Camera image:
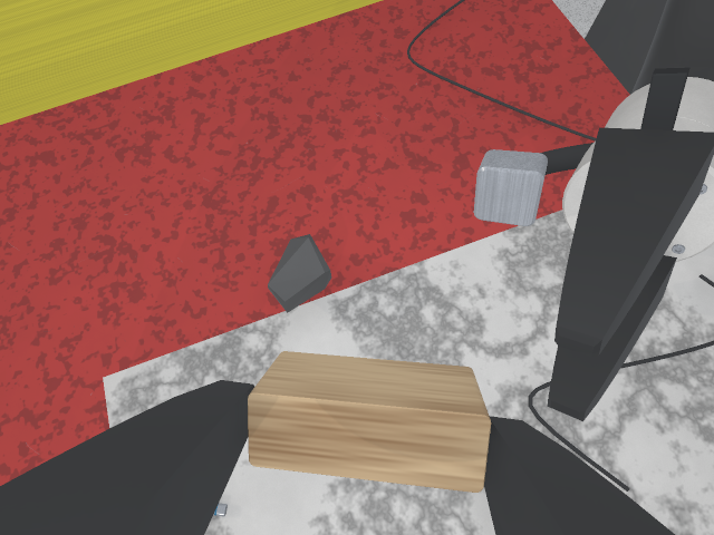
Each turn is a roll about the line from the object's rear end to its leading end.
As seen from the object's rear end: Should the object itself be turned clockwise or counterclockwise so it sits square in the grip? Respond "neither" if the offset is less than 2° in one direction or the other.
clockwise
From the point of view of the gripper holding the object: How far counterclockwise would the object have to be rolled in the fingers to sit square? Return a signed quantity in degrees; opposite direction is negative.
-4
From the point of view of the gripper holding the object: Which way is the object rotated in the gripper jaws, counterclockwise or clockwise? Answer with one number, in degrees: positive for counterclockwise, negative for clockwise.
4
